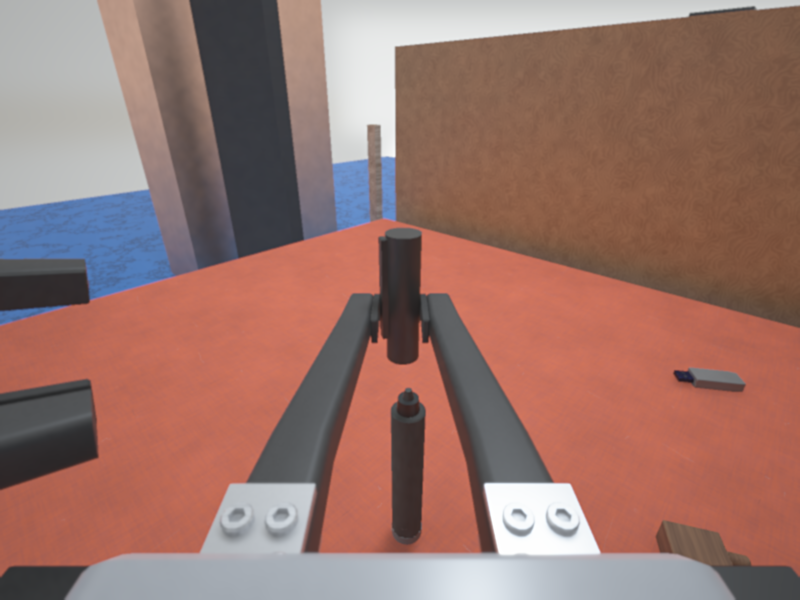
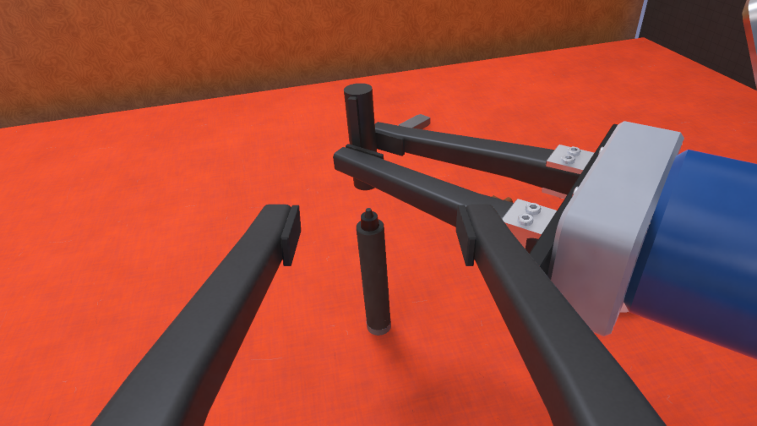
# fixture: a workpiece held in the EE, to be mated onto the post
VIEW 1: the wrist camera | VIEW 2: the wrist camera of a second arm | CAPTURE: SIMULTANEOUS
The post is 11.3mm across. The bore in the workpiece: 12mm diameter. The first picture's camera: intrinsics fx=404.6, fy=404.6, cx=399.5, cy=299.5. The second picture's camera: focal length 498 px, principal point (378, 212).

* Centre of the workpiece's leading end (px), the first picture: (402, 355)
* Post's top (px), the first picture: (408, 389)
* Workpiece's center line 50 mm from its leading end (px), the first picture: (403, 248)
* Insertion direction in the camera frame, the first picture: [0.00, 0.89, 0.45]
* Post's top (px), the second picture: (368, 209)
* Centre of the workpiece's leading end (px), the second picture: (366, 183)
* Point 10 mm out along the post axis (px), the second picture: (367, 195)
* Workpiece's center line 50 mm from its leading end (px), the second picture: (358, 100)
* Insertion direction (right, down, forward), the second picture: [0.06, 0.80, 0.60]
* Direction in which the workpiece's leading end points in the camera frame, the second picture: [0.06, 0.80, 0.60]
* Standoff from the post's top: 20.7 mm
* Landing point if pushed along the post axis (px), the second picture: (369, 213)
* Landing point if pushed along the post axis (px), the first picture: (402, 393)

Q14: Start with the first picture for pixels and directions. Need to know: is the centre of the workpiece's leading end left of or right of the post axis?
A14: Left

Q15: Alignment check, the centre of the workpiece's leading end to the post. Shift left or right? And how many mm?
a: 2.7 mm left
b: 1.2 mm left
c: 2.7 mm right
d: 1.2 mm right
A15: c

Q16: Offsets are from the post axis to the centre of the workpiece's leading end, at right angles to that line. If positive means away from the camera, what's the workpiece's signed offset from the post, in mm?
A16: -2.5 mm

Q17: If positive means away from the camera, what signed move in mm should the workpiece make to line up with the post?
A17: +2.5 mm

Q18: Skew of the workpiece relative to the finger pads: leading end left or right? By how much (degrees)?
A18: 0°
